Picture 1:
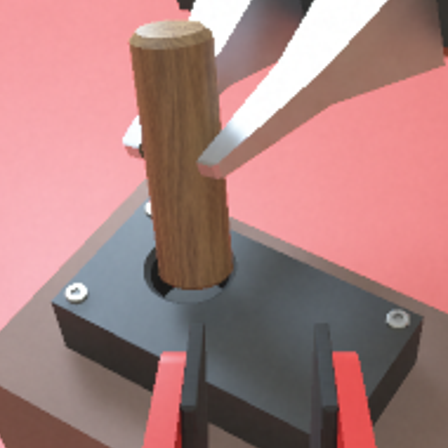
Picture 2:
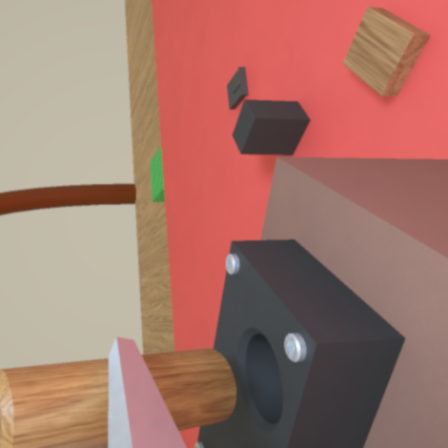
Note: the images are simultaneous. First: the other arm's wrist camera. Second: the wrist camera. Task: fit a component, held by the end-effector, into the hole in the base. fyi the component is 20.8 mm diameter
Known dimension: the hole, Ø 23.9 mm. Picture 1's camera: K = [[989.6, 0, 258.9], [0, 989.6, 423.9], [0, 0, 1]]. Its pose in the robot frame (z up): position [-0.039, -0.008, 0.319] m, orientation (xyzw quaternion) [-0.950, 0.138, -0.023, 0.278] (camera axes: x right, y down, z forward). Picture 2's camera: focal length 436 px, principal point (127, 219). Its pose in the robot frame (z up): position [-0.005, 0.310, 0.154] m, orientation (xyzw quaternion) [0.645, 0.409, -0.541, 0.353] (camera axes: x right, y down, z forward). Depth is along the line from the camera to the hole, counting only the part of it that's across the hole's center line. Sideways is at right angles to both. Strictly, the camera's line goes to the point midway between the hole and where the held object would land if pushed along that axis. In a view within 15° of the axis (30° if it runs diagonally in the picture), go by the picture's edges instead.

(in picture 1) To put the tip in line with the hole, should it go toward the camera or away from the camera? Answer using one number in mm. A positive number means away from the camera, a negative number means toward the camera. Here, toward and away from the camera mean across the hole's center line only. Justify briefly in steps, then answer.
Picture 1: tip at (196, 276), hole at (190, 267)
Picture 2: tip at (216, 383), hole at (257, 377)
Let g be the gap along the axis, d the offset away from picture 1's camera, and s the offset to the right in picture 1
s ≈ 1.7 mm
In picture 1 it looks -2.6 mm out along the axis: 0.67 g + 0.75 d = -2.6
In picture 2 it looks 12.3 mm out along the axis: 0.91 g - 0.41 d + 0.04 s = 12.3
Solving: g = 8.5 mm, d = -11.0 mm
So: 11.0

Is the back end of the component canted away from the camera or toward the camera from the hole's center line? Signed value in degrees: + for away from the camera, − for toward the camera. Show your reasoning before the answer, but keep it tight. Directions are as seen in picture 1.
Tip at (196, 276)
50 mm back along its center line: (177, 98)
If it were straight, that would be at (178, 137)
The difference has a component of 51.3 px away from the camera
At about 2.75 px/mm, that's 51.3 / 2.75 = 18.7 mm
Its back end leans asin(18.7 / 50) = 22° that way, so its tip points toward the camera
So: 22
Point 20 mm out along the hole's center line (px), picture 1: (183, 219)
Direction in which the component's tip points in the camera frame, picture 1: [0.06, 0.81, 0.58]
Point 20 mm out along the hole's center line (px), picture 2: (189, 383)
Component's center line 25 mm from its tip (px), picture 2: (147, 394)
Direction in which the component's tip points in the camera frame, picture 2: [0.85, 0.07, 0.51]
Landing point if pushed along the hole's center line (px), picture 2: (242, 381)
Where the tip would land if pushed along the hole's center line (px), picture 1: (199, 295)

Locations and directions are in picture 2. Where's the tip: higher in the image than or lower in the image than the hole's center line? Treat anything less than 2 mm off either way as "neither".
neither

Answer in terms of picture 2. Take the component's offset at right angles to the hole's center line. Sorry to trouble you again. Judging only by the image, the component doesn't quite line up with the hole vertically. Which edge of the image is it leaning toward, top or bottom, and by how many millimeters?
Bottom, 0.7 mm
